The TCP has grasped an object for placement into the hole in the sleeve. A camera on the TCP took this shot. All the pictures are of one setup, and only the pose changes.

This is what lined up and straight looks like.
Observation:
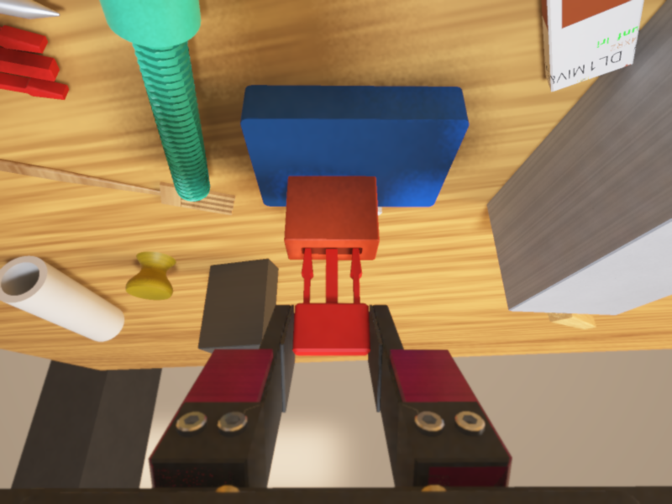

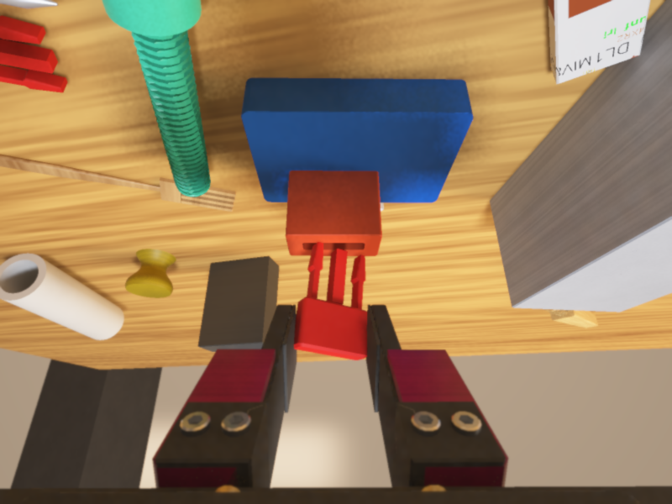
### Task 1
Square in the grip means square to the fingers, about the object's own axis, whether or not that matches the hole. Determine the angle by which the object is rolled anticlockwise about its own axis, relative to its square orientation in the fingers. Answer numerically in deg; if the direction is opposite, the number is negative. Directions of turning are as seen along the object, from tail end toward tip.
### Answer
-27
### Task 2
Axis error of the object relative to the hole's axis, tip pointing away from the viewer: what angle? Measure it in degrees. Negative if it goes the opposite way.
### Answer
0
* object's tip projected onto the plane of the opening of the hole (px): (339, 249)
